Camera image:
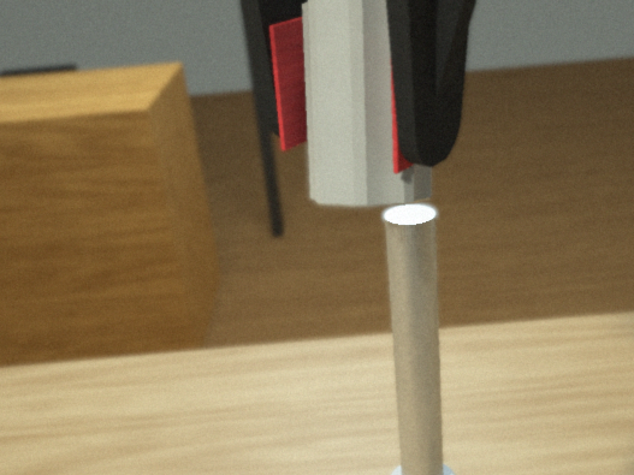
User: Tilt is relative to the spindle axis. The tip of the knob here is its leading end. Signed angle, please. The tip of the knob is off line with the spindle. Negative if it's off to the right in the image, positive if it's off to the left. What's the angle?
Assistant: 2°

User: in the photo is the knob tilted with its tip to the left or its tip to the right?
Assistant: left

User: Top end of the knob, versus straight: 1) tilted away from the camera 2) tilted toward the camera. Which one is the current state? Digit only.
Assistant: 1

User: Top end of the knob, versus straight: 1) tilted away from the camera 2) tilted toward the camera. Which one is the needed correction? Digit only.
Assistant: 2

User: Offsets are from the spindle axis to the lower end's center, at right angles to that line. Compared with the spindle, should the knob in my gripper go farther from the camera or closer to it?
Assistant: It should go farther from the camera.

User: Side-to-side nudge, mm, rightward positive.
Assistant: 5 mm

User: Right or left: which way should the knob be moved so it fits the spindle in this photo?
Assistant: right
